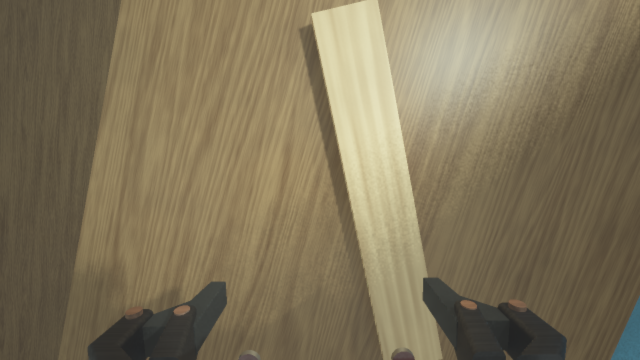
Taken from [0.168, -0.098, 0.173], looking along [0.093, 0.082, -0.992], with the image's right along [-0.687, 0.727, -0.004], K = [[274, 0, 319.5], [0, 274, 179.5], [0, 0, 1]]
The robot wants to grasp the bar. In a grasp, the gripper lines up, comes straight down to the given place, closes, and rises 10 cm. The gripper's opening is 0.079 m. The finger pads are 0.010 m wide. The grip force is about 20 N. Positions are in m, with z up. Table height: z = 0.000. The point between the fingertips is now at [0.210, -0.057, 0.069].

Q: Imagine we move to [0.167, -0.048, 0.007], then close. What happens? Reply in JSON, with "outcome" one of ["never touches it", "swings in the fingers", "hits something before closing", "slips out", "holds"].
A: {"outcome": "holds"}

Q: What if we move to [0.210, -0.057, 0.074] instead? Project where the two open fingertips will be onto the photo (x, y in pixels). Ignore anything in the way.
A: [220, 301] and [427, 297]

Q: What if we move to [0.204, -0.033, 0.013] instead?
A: [293, 262] and [423, 260]
